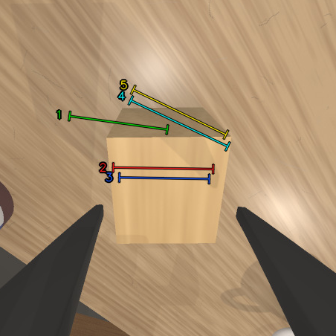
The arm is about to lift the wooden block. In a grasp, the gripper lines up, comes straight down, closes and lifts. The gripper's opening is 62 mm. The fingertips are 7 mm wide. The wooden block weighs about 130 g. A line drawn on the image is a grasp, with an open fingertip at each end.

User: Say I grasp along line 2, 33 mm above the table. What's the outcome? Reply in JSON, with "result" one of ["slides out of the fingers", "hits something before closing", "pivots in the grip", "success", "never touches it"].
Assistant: {"result": "success"}
